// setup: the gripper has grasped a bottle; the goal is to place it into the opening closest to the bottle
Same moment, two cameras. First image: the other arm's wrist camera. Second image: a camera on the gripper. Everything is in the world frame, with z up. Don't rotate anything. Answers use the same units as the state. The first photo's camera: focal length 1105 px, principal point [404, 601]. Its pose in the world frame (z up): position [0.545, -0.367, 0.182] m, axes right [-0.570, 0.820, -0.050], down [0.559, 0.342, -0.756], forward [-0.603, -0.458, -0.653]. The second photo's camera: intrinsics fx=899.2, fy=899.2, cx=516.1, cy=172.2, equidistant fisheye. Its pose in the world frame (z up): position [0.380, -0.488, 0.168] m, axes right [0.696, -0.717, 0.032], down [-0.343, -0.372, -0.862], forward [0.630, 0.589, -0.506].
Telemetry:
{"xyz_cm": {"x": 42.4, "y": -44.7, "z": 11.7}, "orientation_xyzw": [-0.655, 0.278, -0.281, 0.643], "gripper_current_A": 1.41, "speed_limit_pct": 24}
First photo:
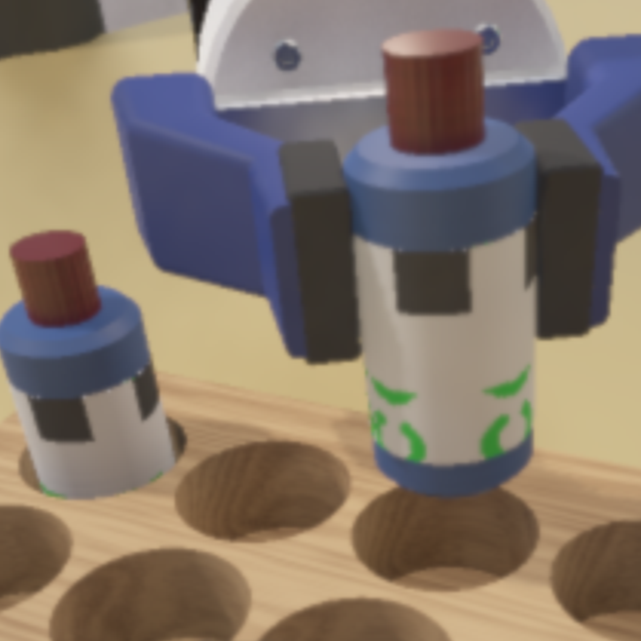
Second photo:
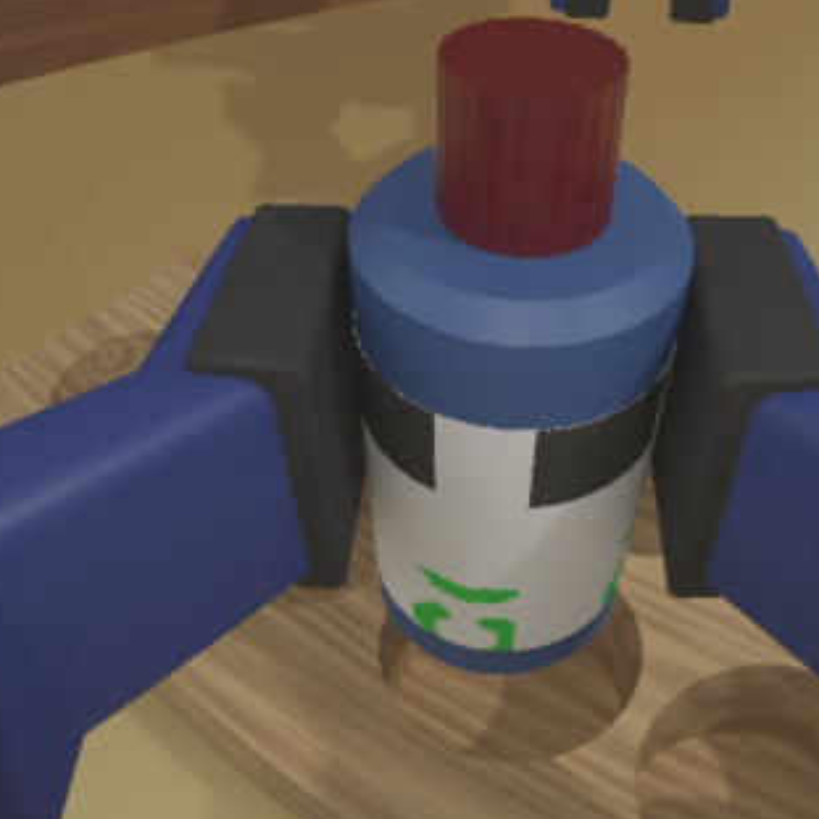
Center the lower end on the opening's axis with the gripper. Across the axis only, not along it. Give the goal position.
{"x": 42.5, "y": -44.9, "z": 11.7}
